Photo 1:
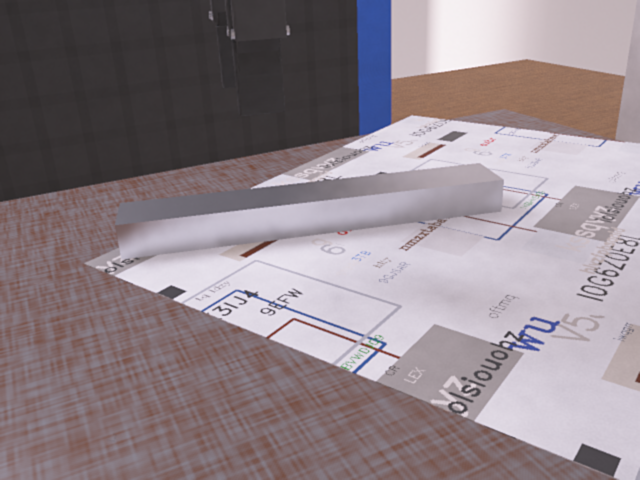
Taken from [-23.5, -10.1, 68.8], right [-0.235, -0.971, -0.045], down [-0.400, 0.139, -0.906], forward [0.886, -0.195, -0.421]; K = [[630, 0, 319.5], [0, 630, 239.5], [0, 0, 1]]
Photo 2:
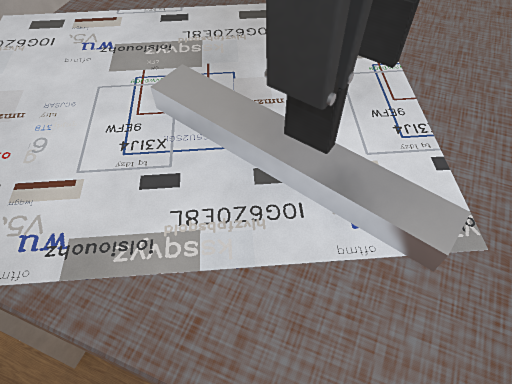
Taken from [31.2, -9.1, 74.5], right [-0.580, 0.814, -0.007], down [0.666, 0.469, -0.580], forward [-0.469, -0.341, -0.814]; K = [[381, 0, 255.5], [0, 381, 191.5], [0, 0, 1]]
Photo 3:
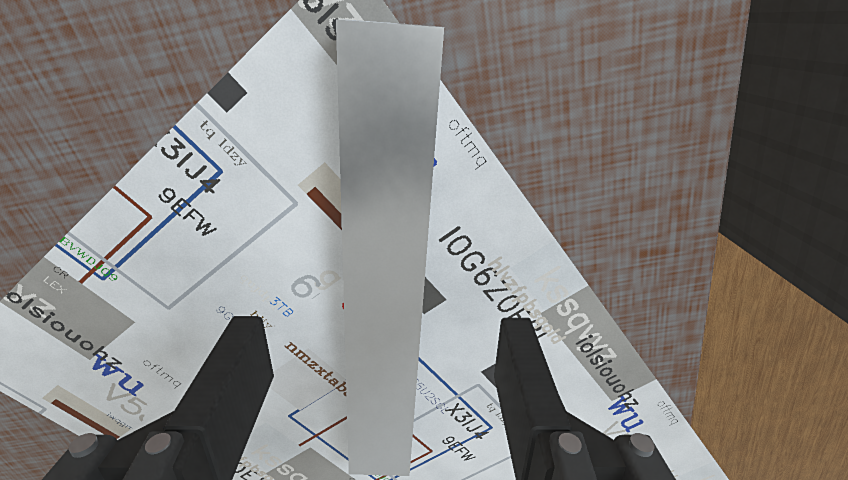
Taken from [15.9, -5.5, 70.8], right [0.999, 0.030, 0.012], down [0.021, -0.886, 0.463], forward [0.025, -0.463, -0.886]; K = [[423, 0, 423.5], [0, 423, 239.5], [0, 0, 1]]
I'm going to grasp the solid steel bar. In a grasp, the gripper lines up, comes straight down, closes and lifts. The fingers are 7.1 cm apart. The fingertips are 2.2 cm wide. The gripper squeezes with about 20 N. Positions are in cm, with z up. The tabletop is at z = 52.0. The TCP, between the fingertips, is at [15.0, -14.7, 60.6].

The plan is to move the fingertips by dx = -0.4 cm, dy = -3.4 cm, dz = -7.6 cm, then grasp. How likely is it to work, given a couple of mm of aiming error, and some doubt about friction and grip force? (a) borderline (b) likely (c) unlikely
a

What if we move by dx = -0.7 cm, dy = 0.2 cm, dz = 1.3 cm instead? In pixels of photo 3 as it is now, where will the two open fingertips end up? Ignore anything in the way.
[227, 373] and [480, 374]

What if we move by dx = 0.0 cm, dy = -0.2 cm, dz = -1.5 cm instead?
[283, 322] and [489, 323]

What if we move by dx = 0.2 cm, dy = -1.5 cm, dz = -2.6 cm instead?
[300, 331] and [485, 332]

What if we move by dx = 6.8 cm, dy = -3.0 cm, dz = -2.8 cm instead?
[468, 358] and [641, 359]

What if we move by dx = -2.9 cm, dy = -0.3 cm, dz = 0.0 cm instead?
[177, 353] and [405, 354]

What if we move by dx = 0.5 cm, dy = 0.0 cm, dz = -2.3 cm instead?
[301, 304] and [499, 305]

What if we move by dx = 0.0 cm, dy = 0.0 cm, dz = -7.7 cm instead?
[319, 235] and [469, 236]

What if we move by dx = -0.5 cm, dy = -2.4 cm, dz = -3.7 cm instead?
[293, 328] and [464, 329]
